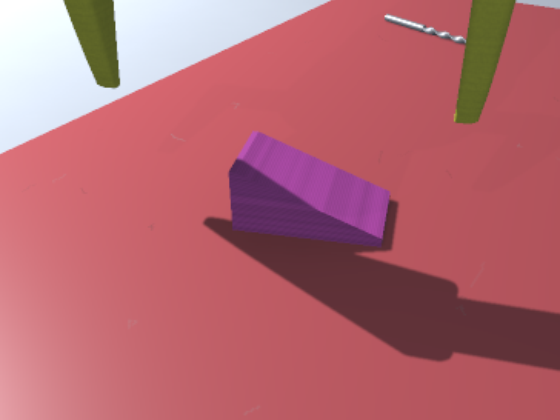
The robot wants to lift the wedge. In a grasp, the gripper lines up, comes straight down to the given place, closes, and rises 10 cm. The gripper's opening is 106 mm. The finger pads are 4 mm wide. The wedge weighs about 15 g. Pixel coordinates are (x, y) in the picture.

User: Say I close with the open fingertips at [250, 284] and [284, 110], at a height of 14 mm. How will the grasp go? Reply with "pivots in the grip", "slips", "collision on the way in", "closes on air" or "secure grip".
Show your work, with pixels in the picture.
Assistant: Way in: clear.
The fingers overlap it by 5 mm from their tips.
Width at the pads: 28 mm
Once gripped, the pads press on it about 5° from head-on.
Weight: about 15 g
Center of mass: [296, 192], 8 mm horizontally from the middle of where it's gripped
The pads can hold that.
Answer: secure grip
